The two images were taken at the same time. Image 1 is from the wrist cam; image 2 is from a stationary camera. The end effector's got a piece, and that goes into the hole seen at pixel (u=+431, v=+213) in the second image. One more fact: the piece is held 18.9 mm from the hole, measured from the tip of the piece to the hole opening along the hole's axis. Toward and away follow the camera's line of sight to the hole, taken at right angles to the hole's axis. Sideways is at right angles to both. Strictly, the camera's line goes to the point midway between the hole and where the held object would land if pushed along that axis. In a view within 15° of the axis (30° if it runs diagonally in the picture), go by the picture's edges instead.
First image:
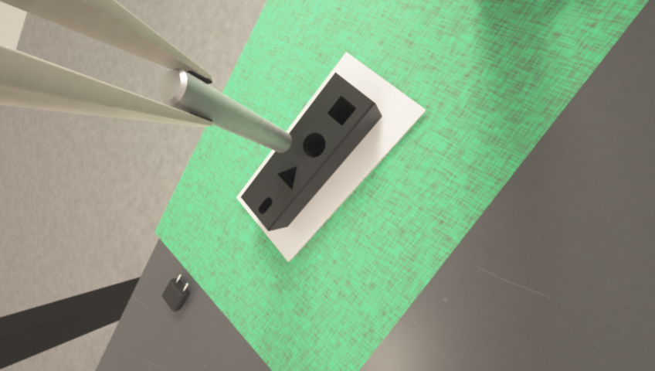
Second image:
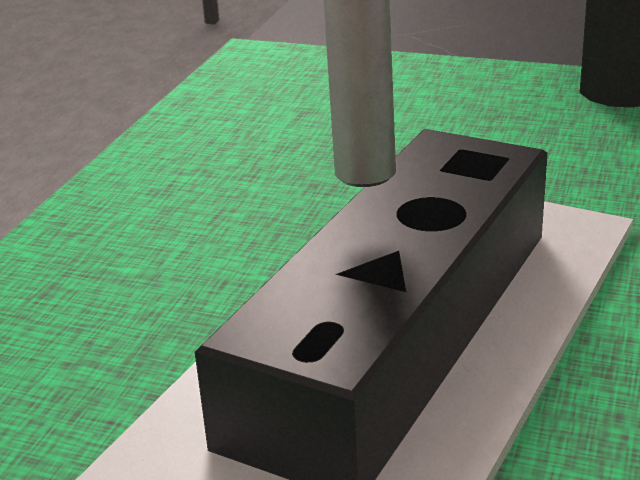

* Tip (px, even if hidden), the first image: (283, 142)
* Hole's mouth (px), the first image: (314, 145)
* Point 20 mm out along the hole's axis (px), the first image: (304, 140)
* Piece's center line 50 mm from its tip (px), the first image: (248, 124)
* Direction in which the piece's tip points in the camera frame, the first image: [0.38, 0.11, 0.92]
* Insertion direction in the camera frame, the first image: [0.38, 0.04, 0.93]
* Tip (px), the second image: (365, 177)
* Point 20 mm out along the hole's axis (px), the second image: (431, 164)
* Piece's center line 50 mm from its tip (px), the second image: (358, 36)
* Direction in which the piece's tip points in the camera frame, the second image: [0.07, 0.89, 0.45]
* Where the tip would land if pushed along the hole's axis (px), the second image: (366, 224)
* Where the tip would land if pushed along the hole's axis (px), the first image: (293, 146)

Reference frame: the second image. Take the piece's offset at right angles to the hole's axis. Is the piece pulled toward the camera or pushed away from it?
pulled

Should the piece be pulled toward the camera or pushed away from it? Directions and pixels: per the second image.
pushed

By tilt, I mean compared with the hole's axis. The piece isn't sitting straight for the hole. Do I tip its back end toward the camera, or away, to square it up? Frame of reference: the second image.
Toward

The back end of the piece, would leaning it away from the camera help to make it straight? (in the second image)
No

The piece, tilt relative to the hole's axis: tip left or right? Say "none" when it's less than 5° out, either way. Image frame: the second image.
none

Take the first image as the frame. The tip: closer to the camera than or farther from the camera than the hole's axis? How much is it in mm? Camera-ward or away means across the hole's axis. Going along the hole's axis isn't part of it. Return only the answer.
Farther, 22.3 mm

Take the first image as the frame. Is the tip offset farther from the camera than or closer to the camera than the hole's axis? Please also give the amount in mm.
Farther, 22.3 mm
